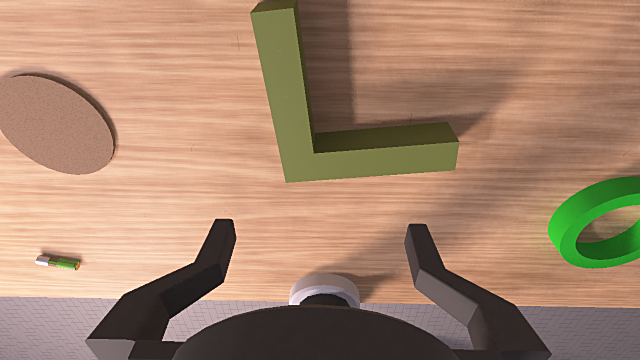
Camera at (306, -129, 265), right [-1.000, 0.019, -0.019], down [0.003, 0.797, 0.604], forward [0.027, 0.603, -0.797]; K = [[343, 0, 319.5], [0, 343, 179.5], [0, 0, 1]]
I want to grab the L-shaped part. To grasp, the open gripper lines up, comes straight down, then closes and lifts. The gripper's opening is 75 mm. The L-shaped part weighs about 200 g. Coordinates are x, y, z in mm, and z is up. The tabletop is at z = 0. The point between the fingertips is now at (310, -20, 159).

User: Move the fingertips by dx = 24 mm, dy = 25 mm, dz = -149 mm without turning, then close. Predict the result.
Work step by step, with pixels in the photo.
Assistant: Open fingertips: (250, 121) and (340, 123)
Their height above the table: 10 mm
Way in: clear.
The fingers overlap it by 24 mm from their tips.
Width at the pads: 28 mm
Once gripped, the pads press on it about 5° from head-on.
Weight: about 200 g
Center of mass: (335, 124), 32 mm horizontally from the middle of where it's gripped
The pads can hold that.
Answer: It's held firmly, and lifts cleanly.

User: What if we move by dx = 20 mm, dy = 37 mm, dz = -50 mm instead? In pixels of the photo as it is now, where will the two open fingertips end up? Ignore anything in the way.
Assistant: (230, 213) and (351, 216)

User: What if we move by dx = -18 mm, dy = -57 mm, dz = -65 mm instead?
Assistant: (279, 51) and (433, 54)

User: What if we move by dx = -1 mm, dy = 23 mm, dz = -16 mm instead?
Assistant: (251, 238) and (396, 242)

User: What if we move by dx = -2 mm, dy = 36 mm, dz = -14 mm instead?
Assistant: (256, 259) and (397, 263)
